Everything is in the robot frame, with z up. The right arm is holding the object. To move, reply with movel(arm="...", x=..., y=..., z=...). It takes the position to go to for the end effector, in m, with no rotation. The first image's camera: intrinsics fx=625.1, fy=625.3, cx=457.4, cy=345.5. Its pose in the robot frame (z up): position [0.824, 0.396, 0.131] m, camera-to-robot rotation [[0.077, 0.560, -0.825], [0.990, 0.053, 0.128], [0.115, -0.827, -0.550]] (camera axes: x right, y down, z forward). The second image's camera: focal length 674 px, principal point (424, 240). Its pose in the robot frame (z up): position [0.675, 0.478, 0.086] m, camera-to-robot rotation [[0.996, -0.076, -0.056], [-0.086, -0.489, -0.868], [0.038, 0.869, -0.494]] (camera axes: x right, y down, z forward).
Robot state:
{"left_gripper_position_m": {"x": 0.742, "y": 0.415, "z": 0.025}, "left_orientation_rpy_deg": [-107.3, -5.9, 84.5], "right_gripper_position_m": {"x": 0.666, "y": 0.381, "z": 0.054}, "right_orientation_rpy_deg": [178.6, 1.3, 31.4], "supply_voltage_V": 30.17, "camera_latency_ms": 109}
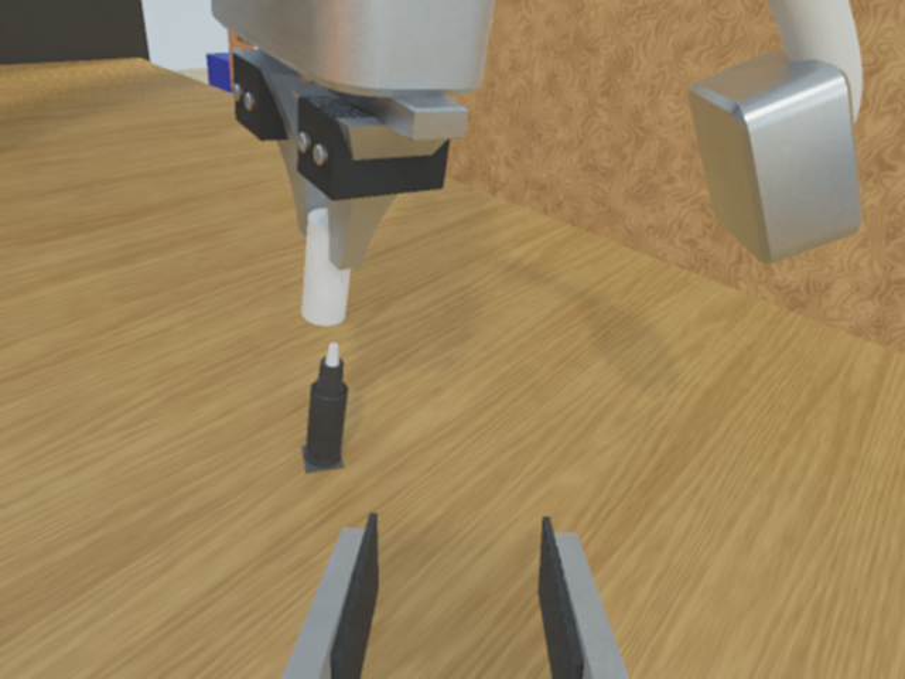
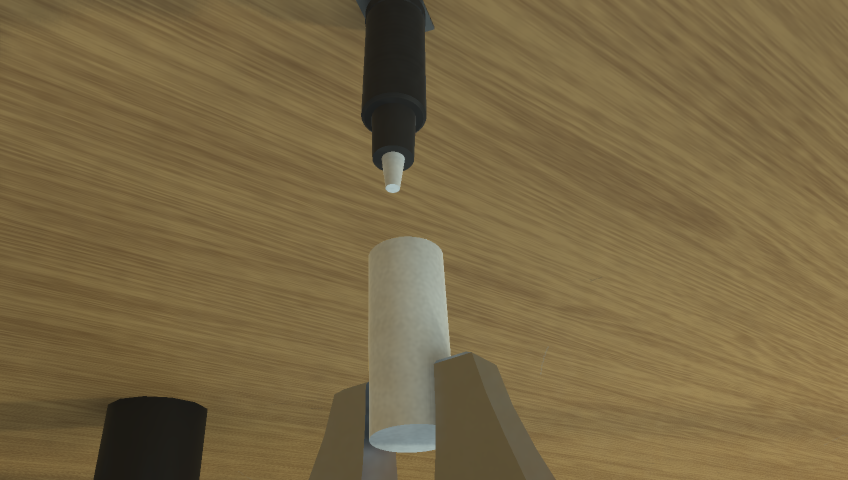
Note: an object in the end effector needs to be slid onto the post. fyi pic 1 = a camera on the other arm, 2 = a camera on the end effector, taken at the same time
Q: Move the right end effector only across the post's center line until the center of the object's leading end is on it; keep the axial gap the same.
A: movel(arm="right", x=0.664, y=0.385, z=0.054)
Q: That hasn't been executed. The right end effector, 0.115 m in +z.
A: movel(arm="right", x=0.666, y=0.381, z=0.169)
